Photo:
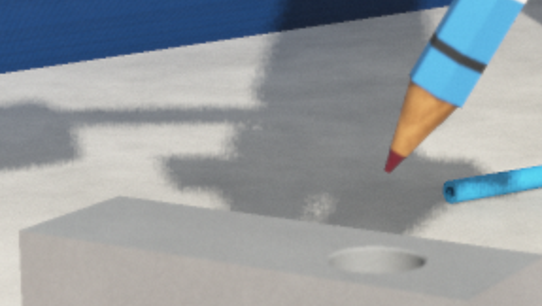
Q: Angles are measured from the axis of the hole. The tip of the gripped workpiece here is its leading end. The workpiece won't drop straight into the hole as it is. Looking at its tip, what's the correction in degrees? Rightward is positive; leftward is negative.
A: +30°
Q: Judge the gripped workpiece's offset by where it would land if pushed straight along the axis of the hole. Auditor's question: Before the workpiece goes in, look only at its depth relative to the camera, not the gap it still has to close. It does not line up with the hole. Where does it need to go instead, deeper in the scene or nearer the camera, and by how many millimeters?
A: Deeper in the scene, 1.8 mm
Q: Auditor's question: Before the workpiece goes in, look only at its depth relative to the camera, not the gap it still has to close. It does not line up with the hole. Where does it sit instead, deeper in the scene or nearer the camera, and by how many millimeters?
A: Nearer the camera, 1.8 mm
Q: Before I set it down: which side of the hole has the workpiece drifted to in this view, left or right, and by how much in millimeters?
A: Right, 1.4 millimeters
